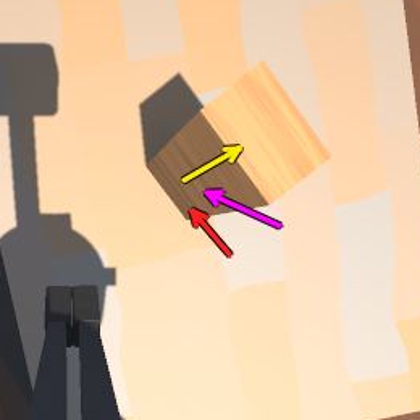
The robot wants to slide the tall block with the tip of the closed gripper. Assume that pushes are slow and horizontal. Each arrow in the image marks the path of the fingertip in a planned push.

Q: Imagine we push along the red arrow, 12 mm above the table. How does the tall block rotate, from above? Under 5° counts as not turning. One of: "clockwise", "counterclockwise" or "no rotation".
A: clockwise
